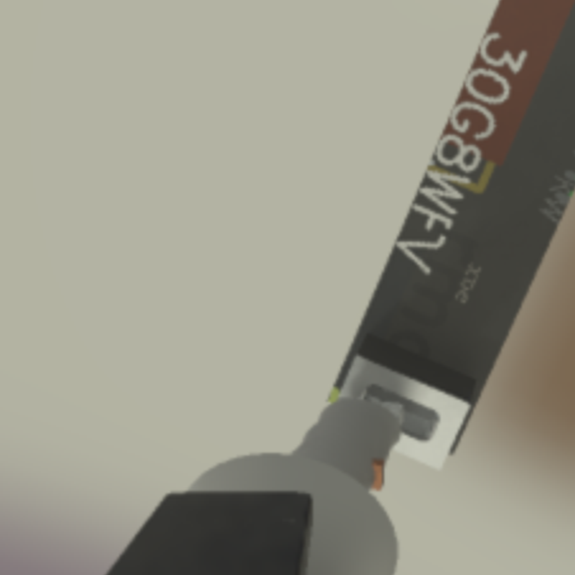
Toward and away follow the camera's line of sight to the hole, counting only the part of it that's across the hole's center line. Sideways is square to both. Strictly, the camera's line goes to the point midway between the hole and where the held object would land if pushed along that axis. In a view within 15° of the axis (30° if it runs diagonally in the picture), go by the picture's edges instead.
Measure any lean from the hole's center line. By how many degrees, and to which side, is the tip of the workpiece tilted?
5° to the right
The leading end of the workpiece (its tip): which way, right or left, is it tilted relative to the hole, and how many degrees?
Right, 5°
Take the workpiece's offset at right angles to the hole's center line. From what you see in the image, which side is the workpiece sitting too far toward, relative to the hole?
The left
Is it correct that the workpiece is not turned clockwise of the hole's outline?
Yes
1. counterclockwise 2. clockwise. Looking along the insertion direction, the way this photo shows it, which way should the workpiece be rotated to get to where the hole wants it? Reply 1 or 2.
2
